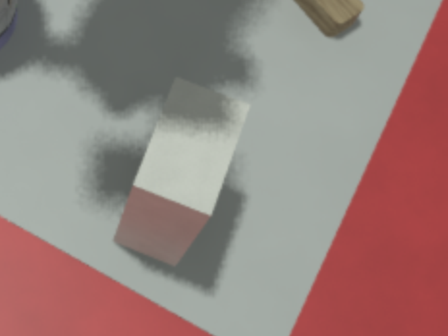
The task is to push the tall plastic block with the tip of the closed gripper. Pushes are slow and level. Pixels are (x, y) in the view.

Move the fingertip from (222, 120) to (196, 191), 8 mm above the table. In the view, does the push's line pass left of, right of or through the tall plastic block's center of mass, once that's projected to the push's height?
Right of it

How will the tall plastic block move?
It slides, and turns clockwise by about 10° (seen from above).
